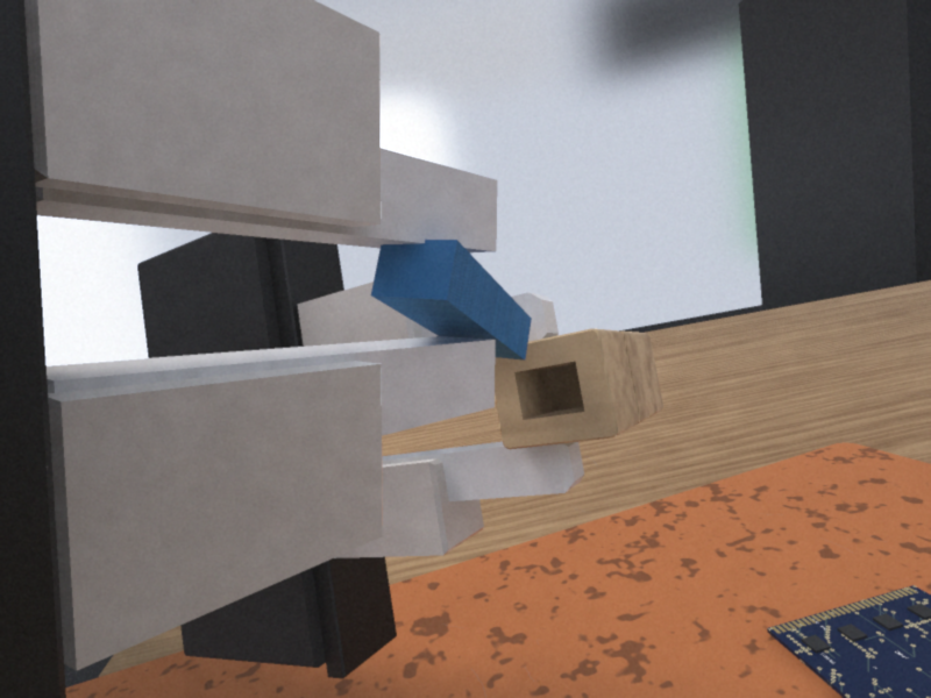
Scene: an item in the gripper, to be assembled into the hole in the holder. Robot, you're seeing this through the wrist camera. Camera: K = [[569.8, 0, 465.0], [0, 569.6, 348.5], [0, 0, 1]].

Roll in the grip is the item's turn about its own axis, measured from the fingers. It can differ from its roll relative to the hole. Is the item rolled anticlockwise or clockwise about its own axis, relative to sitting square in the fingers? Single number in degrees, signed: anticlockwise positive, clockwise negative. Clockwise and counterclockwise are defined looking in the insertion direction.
-3

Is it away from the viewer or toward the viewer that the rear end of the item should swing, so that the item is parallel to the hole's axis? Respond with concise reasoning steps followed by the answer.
Tip at (500, 336)
30 mm back along its center line: (440, 289)
If it were straight, that would be at (417, 334)
The difference has a component of 23.2 px toward the viewer
At about 5.52 px/mm, that's 23.2 / 5.52 = 4.2 mm
Its rear end leans asin(4.2 / 30) = 8° that way, so its tip points away from the viewer
Final answer: Away

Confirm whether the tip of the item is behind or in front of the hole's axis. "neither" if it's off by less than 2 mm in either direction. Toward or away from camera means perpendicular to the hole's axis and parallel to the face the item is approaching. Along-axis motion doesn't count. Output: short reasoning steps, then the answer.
Tip at (500, 336), hole at (548, 391)
Gap along the axis ≈ 4.4 mm
Pushed straight in, it lands at (509, 337)
Its miss has a component of 34.7 px away from the viewer
Scale that way ≈ 4.56 px/mm
Offset = 34.7 / 4.56 = 7.6 mm
Final answer: Behind

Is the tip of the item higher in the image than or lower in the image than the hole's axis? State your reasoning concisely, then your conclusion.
Tip at (500, 336), hole at (548, 391)
Gap along the axis ≈ 4.4 mm
Pushed straight in, it lands at (509, 337)
Its miss has a component of 57.2 px toward the top of the picture
Scale that way ≈ 4.91 px/mm
Offset = 57.2 / 4.91 = 11.6 mm
Final answer: Higher

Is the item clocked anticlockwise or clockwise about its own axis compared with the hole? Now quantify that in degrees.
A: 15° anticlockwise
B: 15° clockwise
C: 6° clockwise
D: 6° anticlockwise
B

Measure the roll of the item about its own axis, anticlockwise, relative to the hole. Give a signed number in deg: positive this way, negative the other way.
-15
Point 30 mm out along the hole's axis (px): (479, 405)
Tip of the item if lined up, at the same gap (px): (540, 393)
